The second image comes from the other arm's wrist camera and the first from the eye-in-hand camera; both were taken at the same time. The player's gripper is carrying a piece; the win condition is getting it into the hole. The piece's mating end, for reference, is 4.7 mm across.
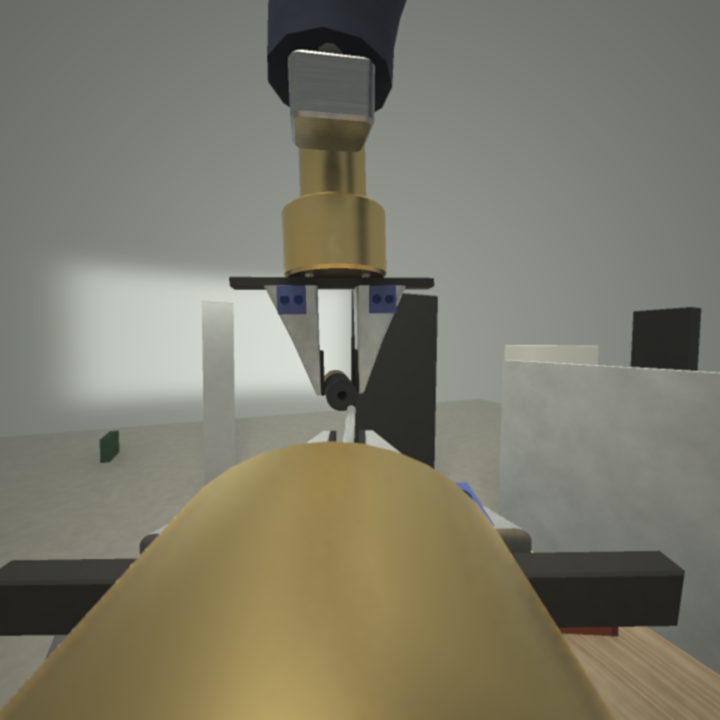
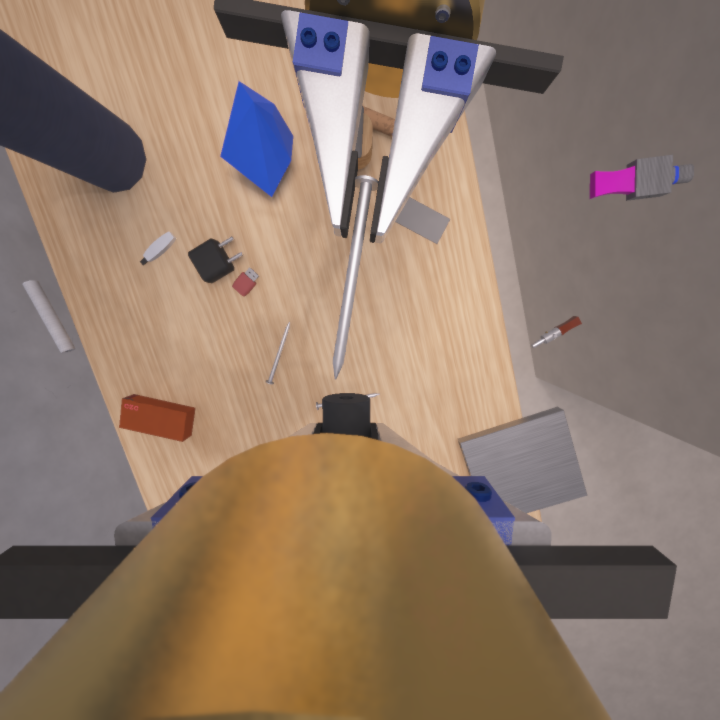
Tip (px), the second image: (335,379)
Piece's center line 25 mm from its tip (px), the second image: (345,318)
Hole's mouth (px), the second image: (346,397)

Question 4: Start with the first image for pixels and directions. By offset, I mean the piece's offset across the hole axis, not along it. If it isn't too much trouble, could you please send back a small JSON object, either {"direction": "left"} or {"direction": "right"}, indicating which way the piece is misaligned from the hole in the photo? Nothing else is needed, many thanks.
{"direction": "right"}

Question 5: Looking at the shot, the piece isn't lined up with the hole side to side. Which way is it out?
Right
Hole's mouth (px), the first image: (342,395)
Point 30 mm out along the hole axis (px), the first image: (348,408)

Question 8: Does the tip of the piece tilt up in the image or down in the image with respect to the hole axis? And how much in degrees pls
2° up
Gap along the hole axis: 6.5 mm

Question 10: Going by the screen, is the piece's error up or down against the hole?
The error is down on the screen.
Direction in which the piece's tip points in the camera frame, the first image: [0.00, -0.14, 0.99]
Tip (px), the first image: (351,406)
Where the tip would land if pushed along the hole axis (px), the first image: (350,403)

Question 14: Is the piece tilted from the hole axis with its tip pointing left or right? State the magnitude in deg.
9° right

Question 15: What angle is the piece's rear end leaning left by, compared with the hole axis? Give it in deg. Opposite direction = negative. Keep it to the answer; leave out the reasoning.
+9
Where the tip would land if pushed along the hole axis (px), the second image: (335,395)

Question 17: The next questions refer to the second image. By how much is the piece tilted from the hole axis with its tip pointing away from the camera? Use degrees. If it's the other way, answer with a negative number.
-1

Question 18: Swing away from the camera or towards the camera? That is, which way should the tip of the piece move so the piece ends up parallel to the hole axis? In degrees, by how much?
1° away
